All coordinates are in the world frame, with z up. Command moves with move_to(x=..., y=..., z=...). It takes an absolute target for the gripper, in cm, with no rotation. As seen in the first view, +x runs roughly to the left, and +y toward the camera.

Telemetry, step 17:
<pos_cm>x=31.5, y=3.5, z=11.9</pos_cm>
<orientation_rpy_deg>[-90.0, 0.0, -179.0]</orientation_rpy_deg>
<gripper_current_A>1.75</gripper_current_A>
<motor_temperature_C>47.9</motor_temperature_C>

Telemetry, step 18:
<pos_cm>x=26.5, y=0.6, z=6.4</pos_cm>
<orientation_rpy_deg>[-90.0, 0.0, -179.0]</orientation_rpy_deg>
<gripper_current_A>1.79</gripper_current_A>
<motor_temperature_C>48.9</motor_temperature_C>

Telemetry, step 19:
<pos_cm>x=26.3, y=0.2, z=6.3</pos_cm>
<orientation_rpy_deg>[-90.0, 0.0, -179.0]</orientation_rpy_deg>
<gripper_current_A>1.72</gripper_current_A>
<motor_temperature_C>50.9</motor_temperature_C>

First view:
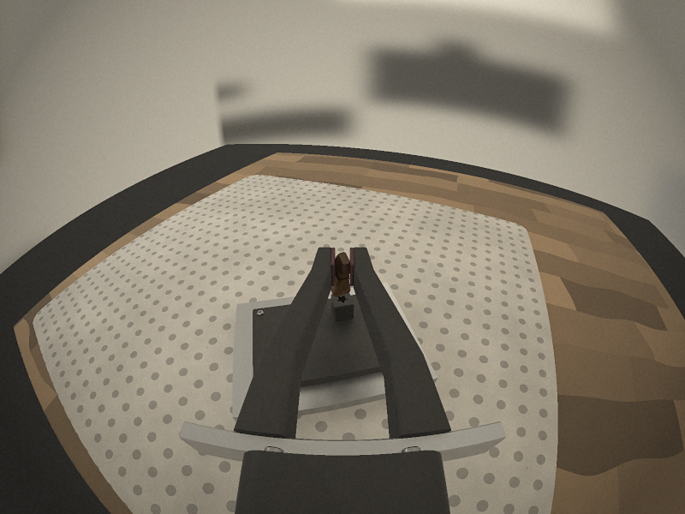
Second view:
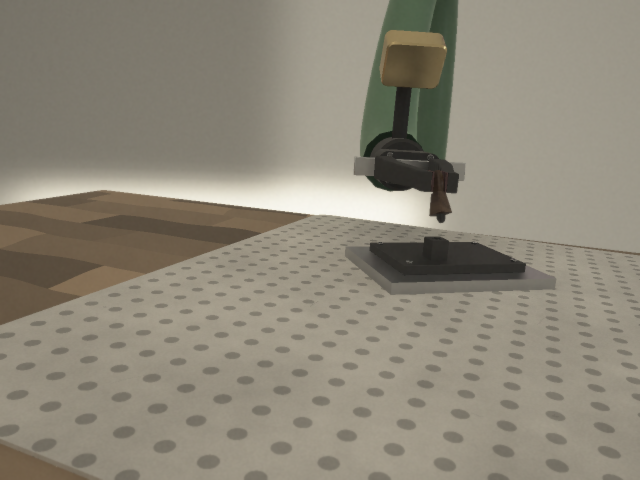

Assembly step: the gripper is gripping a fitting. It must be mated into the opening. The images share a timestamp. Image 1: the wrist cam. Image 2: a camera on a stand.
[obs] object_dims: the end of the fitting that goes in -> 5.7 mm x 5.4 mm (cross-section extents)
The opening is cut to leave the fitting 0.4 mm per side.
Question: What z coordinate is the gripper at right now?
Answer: 6.3 cm
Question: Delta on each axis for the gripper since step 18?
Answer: x=-0.2, y=-0.4, z=-0.1
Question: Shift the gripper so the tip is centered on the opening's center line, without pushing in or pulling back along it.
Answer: move_to(x=26.0, y=0.0, z=6.3)
